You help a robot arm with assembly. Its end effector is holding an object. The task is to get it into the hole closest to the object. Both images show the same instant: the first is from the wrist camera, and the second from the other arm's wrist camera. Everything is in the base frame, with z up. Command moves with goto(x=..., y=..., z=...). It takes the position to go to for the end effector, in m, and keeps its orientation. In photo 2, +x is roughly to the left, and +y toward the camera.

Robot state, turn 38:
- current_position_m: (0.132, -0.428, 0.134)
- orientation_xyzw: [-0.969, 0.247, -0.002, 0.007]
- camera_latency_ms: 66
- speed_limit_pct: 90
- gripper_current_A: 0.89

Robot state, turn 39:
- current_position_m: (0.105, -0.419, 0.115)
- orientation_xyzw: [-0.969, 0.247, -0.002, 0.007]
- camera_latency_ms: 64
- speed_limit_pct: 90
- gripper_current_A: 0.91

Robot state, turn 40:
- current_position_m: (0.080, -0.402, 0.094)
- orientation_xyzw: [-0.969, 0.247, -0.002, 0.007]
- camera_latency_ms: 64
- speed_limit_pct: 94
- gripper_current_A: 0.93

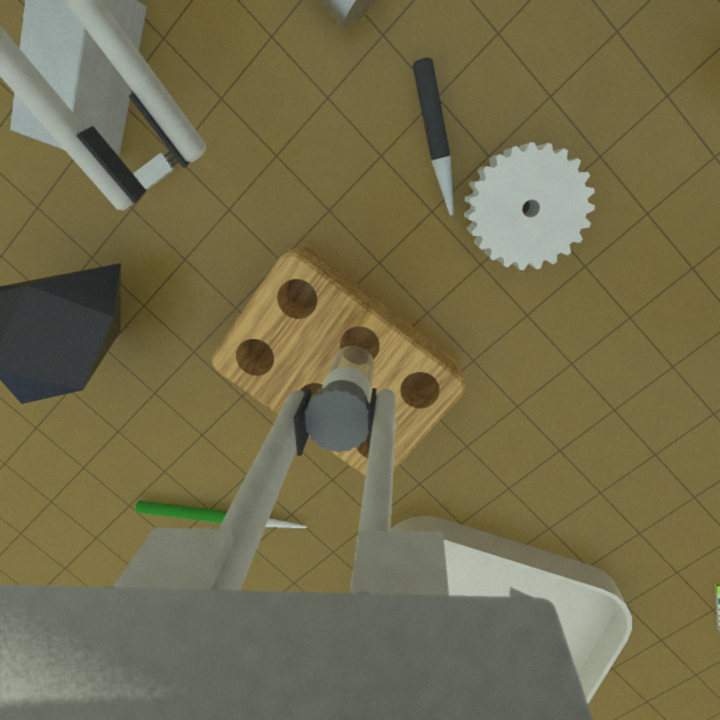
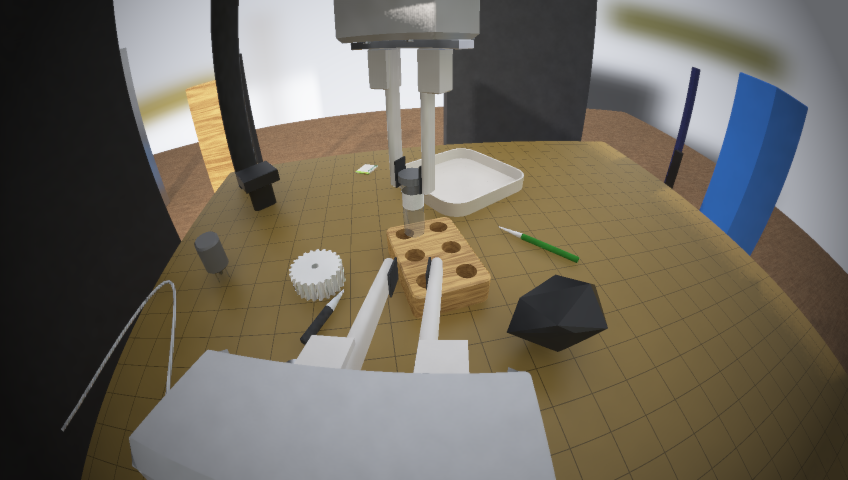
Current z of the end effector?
0.094 m
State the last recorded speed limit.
94%
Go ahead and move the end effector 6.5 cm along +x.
goto(x=0.145, y=-0.402, z=0.094)
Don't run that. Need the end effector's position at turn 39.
(0.105, -0.419, 0.115)
